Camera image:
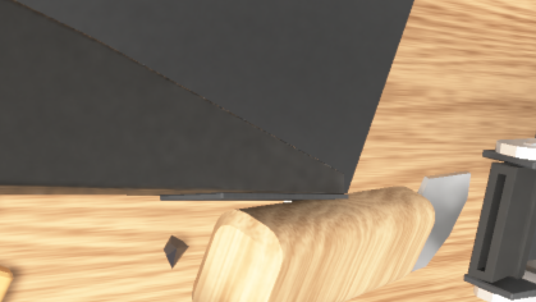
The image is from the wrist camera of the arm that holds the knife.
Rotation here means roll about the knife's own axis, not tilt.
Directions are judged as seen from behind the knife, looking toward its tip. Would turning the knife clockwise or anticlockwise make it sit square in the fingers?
Anticlockwise
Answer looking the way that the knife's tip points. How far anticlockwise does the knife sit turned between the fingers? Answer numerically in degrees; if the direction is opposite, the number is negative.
-30
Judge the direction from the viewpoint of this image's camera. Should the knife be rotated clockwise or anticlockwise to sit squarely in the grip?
Anticlockwise
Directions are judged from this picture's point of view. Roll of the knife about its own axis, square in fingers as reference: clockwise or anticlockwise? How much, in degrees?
Clockwise, 30 degrees
